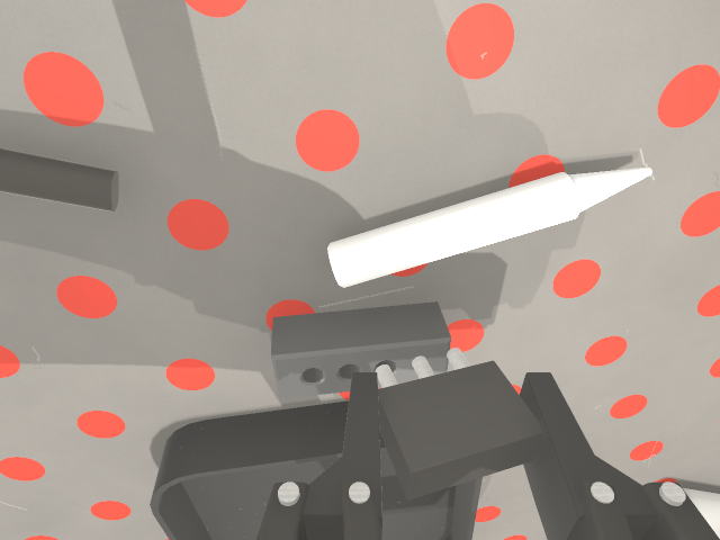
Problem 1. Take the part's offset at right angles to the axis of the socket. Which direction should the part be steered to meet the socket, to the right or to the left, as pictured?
It should be steered to the left.
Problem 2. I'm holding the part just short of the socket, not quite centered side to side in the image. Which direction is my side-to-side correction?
Leftward.
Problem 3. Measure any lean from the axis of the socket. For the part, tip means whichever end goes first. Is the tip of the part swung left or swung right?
It's swung left.
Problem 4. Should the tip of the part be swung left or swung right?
It should be swung right.
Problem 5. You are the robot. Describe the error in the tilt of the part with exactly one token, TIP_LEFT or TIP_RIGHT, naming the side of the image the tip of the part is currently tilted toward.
TIP_LEFT
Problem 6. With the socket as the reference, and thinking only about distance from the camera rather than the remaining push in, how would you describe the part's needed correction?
Further from the camera
